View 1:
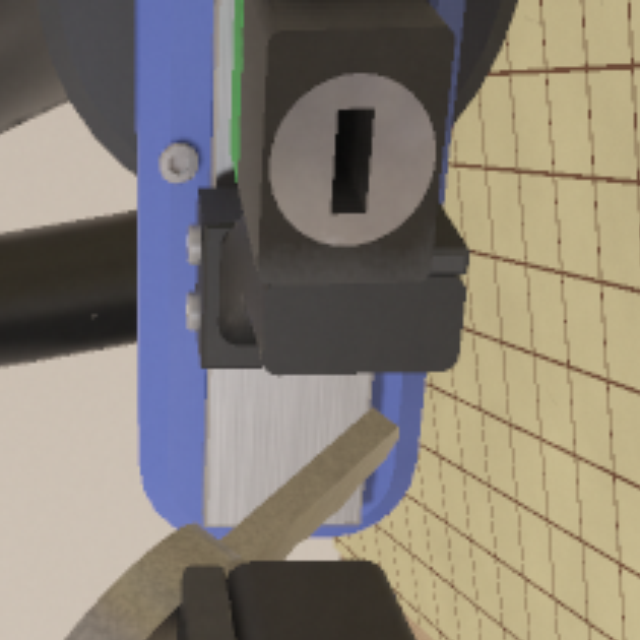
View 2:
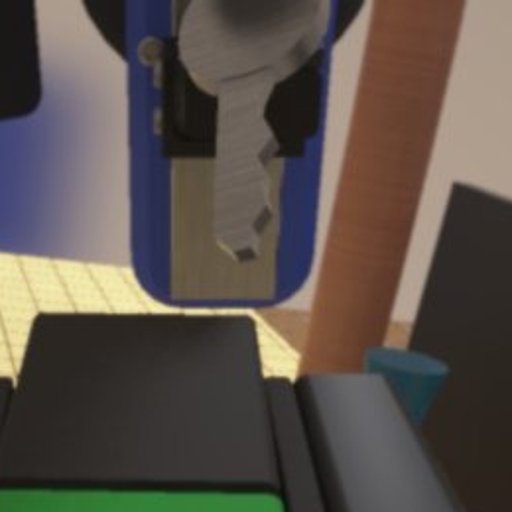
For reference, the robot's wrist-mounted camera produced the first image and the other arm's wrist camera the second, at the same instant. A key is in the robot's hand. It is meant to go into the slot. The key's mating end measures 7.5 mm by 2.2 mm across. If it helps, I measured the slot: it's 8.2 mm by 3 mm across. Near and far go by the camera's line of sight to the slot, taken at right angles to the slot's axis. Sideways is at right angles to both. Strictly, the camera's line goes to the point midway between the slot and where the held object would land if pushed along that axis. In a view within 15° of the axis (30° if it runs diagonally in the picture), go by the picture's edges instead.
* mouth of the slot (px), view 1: (352, 162)
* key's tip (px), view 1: (378, 440)
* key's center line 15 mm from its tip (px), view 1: (279, 530)
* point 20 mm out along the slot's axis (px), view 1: (385, 238)
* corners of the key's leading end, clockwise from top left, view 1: (373, 419), (399, 438), (384, 461), (359, 442)
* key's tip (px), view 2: (245, 255)
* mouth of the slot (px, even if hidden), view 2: (143, 387)
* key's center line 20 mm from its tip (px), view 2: (249, 117)
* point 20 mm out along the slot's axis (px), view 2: (148, 297)
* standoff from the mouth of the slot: 30.3 mm
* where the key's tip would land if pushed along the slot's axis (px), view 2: (262, 380)
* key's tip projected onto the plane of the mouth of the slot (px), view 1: (331, 295)
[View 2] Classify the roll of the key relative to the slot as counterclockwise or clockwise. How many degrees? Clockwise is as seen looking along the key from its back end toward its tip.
25° clockwise
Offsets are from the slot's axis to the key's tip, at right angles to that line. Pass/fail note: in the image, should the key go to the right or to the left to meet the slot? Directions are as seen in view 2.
To the left
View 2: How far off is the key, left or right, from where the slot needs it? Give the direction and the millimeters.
11.0 mm right
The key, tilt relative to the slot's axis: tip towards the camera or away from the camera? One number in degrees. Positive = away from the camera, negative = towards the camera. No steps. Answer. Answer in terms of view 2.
32
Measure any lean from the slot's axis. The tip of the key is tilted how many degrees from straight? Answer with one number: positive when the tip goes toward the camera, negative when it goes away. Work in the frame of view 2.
-32°
